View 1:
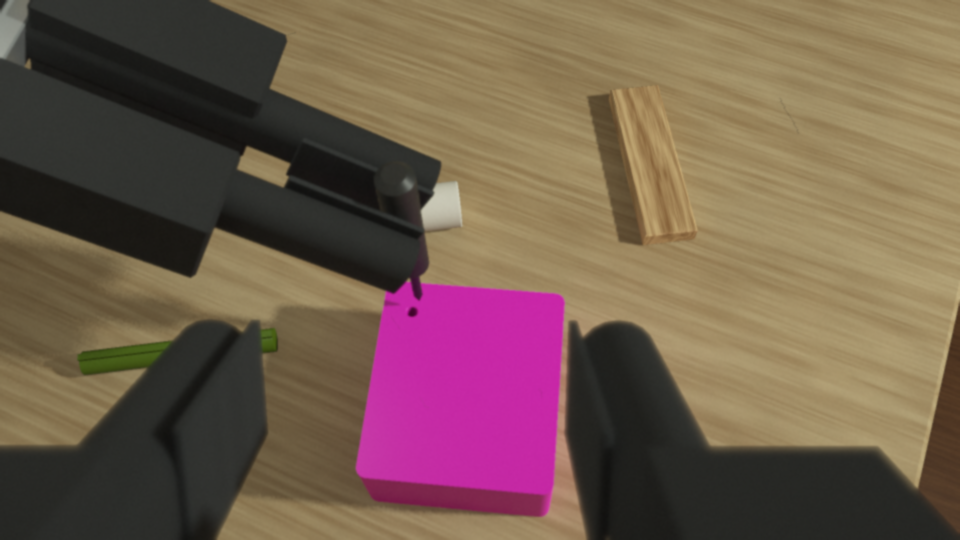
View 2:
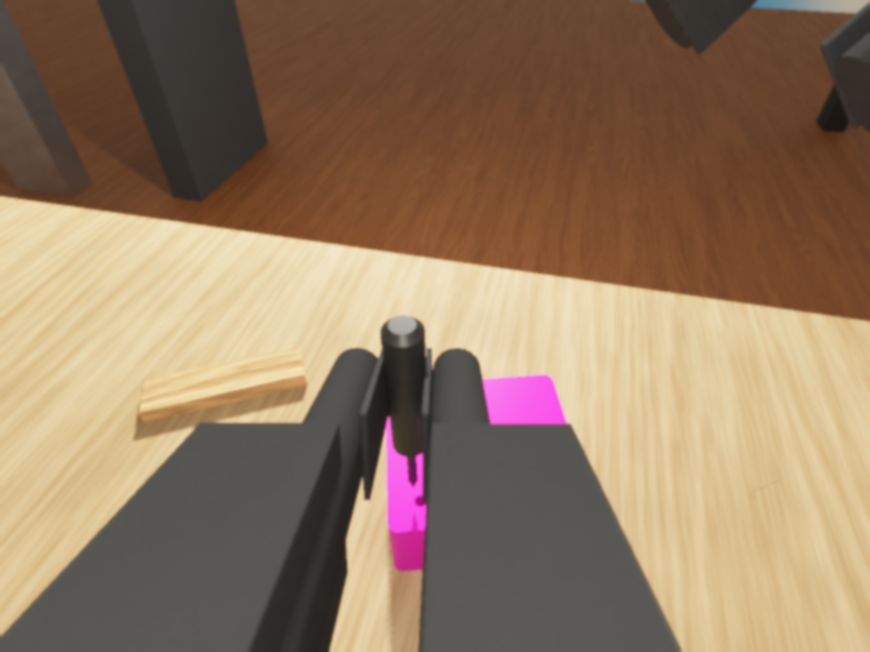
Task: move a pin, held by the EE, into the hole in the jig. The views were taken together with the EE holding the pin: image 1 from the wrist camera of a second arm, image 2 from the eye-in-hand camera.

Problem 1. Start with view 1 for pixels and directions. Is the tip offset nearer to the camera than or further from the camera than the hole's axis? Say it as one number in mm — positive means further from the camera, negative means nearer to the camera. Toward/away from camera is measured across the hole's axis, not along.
+1.1
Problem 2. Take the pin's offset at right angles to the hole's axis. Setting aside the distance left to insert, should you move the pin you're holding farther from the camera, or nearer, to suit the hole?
Nearer
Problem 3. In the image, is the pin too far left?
No
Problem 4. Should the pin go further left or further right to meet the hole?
left
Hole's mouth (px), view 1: (412, 311)
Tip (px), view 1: (419, 300)
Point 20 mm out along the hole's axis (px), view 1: (405, 283)
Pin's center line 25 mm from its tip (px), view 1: (411, 263)
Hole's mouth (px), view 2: (420, 500)
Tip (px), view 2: (413, 487)
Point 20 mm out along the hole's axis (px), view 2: (418, 467)
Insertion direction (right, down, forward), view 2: [-0.01, 0.74, 0.68]
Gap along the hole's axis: 4.6 mm
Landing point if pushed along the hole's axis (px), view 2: (414, 494)
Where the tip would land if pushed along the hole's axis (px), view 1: (420, 306)
